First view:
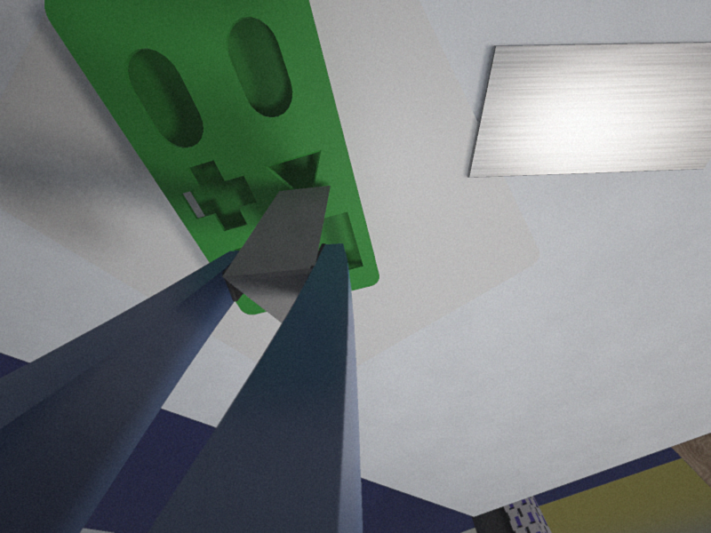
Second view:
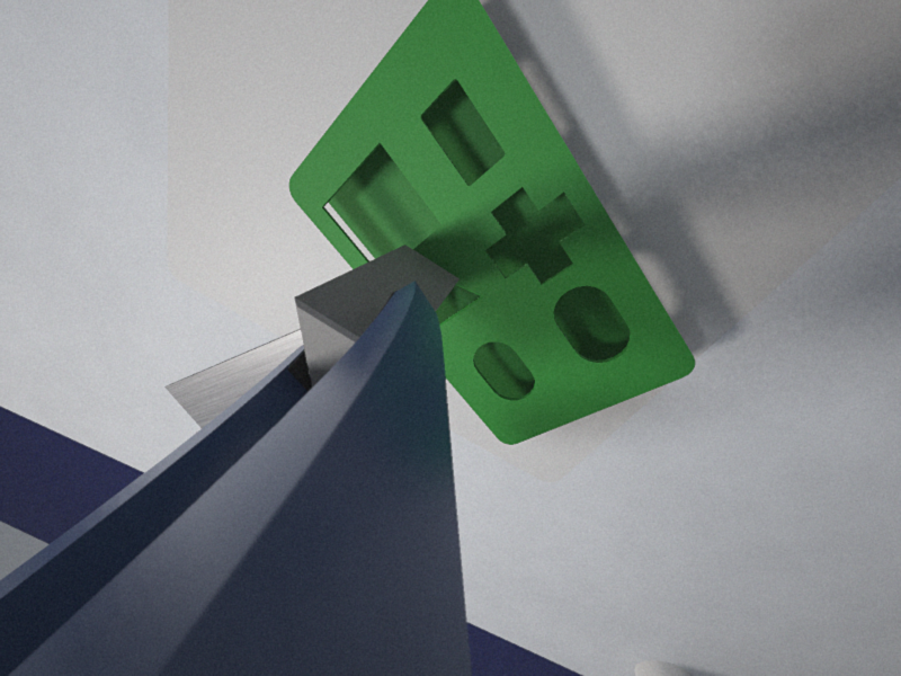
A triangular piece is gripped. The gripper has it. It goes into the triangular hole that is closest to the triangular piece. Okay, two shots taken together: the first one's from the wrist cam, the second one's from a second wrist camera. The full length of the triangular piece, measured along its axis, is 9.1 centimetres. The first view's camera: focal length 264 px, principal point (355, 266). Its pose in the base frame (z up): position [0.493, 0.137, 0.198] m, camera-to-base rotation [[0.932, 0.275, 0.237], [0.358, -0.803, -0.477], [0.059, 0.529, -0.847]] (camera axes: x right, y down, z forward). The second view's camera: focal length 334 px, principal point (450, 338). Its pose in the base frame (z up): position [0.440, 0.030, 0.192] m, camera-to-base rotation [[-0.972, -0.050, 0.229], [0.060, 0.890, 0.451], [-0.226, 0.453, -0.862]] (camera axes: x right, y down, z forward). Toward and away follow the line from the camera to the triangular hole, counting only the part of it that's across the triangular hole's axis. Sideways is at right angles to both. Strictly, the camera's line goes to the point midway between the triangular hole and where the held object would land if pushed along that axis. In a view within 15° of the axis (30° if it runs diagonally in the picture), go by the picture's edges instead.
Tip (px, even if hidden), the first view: (308, 201)
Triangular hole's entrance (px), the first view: (298, 175)
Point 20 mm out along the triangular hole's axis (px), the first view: (294, 183)
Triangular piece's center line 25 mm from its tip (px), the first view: (302, 218)
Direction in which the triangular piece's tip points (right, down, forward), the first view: [-0.02, -0.57, 0.82]
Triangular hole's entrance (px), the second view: (446, 299)
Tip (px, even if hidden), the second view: (424, 276)
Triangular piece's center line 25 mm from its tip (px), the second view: (409, 290)
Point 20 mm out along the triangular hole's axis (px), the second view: (436, 314)
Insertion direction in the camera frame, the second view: [0.23, -0.45, 0.86]
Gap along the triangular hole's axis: 2.8 mm
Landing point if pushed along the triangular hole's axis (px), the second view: (426, 275)
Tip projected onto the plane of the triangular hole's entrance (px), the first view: (308, 200)
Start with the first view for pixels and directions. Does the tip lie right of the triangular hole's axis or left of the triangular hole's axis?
Right
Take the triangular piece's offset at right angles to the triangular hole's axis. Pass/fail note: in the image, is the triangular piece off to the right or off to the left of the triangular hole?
Off to the right
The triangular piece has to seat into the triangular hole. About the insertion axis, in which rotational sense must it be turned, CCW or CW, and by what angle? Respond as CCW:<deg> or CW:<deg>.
CCW:8.5
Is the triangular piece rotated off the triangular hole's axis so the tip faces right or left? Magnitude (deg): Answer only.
1.1 degrees right
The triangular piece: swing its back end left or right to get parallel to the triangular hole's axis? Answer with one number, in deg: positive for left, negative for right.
-1.1
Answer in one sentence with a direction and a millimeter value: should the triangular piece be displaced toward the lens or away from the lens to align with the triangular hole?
It should be displaced 12.4 mm toward the lens.
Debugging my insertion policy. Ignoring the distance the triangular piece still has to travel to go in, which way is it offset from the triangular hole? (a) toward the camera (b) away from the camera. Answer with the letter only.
b
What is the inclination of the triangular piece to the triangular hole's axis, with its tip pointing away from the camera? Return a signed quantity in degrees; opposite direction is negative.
-3.2
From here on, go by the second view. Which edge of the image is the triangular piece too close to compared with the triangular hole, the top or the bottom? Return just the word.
top
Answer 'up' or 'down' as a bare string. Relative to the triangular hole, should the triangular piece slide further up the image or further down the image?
down
